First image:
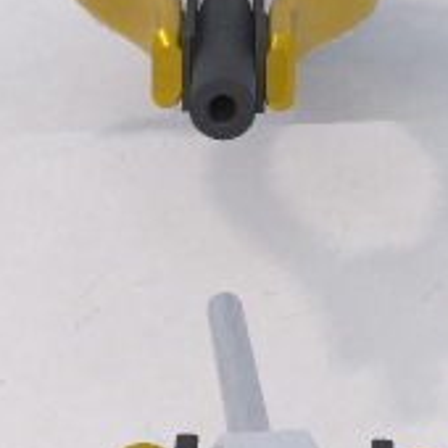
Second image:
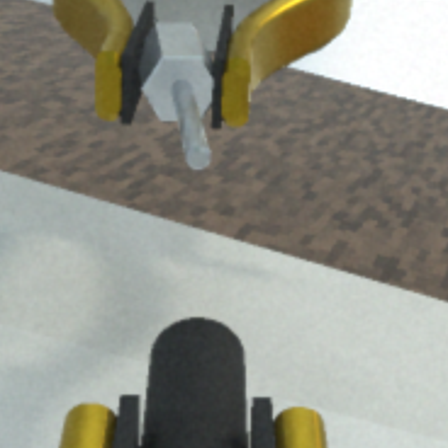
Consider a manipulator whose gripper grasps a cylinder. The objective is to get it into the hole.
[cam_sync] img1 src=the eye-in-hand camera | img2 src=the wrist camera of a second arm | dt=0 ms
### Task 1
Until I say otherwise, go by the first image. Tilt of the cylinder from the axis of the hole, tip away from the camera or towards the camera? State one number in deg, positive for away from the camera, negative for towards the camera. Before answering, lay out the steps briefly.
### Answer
If it were straight, the cylinder would be seen about 27° from end-on
It's seen about 28° from end-on
Its rear end leans 28 - 27 = 1° away from the camera, so its tip points towards the camera
=> -1
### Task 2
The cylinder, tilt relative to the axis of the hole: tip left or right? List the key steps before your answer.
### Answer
Tip at [223, 306]
20 mm back along its center line: [242, 398]
If it were straight, that would be at [221, 397]
The difference has a component of 20.9 px right
At about 10.13 px/mm, that's 20.9 / 10.13 = 2.1 mm
Its rear end leans asin(2.1 / 20) = 6° that way, so its tip points left
=> Left
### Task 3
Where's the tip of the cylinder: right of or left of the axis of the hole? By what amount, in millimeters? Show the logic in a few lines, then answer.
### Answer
Tip at [223, 306], hole at [222, 109]
Gap along the axis ≈ 64.2 mm
Pushed straight in, it lands at [228, 119]
Its miss has a component of 5.7 px right
Scale that way ≈ 6.43 px/mm
Offset = 5.7 / 6.43 = 0.9 mm
=> 0.9 mm right
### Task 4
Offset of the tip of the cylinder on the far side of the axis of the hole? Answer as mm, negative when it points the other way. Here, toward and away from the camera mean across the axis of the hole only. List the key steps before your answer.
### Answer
The first image: tip at [223, 306], hole at [222, 109]
The second image: tip at [198, 159], hole at [197, 357]
Let g be the gap along the axis, d the offset away from the first image's camera, and s the offset to the right in the first image
s ≈ 0.9 mm
In the first image it looks 22.1 mm out along the axis: 0.32 g + 0.95 d - 0.01 s = 22.1
In the second image it looks 31.1 mm out along the axis: 0.51 g - 0.86 d - 0.01 s = 31.1
Solving: g = 63.9 mm, d = 1.7 mm
=> 1.7
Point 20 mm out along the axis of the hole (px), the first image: [221, 154]
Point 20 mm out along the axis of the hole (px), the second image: [200, 275]
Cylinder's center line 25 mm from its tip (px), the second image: [186, 108]
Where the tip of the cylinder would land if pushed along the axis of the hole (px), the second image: [189, 370]
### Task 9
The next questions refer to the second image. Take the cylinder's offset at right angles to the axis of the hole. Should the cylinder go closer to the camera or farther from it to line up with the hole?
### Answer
Closer
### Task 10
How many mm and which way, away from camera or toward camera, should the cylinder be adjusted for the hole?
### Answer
1.6 mm toward the camera.
